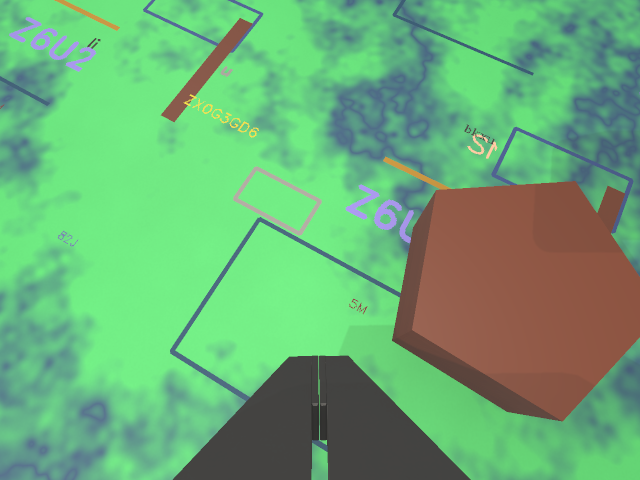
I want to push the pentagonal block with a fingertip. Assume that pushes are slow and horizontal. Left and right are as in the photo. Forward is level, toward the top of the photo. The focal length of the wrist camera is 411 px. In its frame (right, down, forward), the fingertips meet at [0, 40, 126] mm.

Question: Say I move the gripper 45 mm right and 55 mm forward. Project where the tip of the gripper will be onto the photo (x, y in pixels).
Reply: [446, 207]

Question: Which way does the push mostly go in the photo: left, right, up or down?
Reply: up

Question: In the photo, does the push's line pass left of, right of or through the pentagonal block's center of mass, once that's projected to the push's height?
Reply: Left of it

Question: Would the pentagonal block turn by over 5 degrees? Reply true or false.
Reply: true
